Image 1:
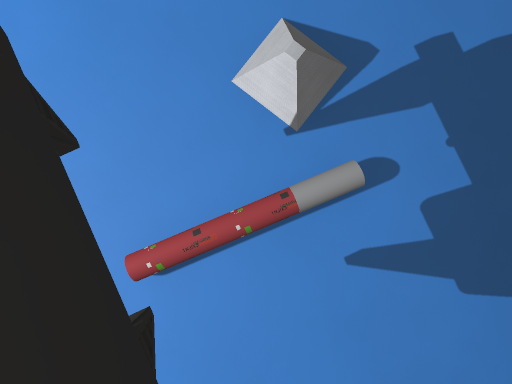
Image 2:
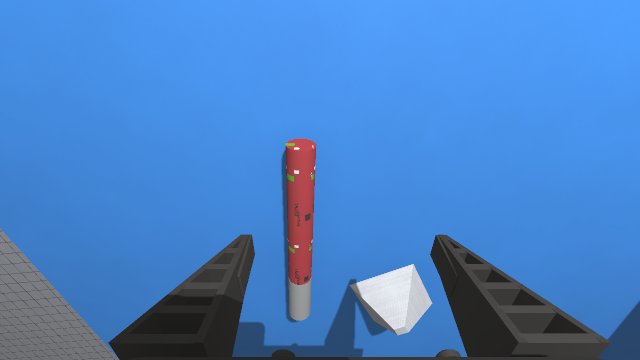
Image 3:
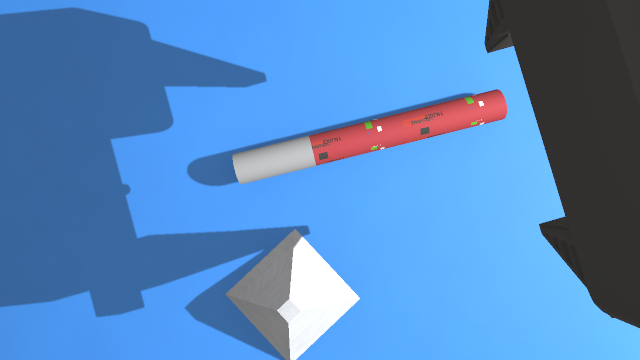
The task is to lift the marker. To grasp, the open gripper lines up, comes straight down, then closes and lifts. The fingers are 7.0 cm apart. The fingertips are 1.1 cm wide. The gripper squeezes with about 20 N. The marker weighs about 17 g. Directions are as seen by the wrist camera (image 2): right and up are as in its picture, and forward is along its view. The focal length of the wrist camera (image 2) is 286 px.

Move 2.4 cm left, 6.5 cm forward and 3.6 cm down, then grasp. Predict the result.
The fingers miss it, and close on air.

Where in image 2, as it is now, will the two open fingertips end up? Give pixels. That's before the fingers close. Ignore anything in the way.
(238, 279) and (351, 279)

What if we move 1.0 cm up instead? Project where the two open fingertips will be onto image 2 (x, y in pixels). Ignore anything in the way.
(253, 218) and (432, 219)

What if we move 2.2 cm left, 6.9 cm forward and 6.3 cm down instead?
(244, 319) and (354, 319)

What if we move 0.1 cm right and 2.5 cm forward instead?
(268, 232) and (414, 233)

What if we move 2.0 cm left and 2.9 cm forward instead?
(225, 231) and (368, 231)

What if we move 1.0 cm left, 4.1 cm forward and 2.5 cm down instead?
(252, 274) and (383, 274)

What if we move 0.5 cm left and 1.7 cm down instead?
(241, 287) and (420, 287)
